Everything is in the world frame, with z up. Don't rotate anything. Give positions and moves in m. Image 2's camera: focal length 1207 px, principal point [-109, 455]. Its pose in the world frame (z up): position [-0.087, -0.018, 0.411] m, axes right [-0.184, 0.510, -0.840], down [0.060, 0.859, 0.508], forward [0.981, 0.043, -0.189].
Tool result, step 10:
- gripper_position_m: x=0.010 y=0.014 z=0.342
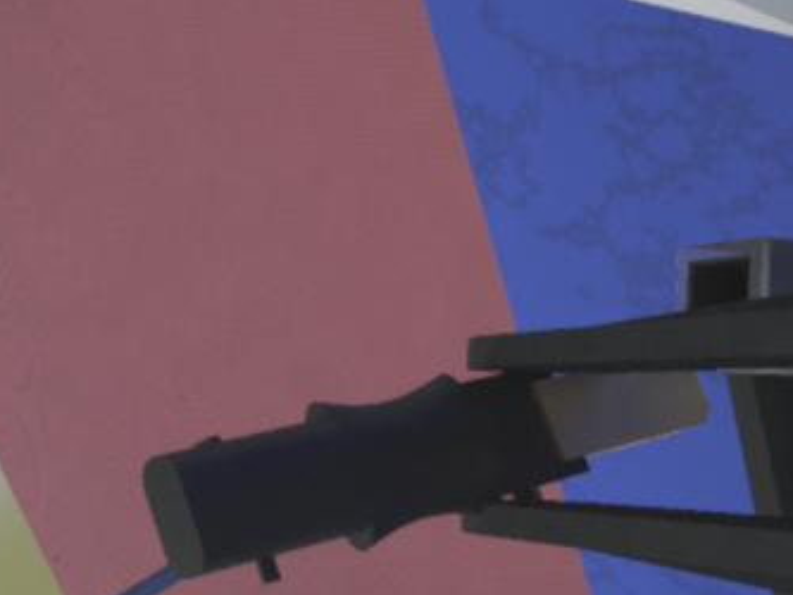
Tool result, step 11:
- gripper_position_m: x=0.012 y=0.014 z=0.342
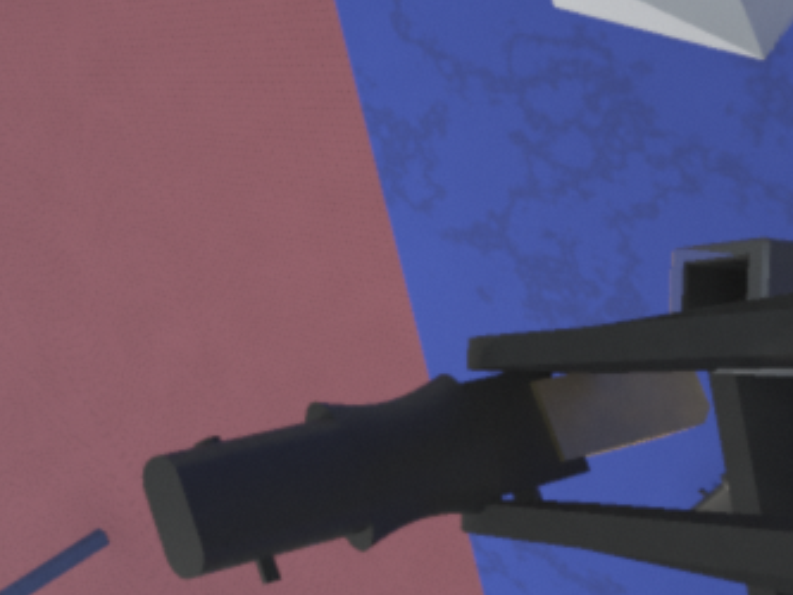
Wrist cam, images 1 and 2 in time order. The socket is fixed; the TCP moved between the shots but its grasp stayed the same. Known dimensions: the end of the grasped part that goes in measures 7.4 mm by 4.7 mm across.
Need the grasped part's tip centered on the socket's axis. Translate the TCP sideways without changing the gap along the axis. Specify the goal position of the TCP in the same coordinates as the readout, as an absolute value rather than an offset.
x=0.011 y=0.007 z=0.338
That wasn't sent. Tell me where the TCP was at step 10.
x=0.010 y=0.014 z=0.342
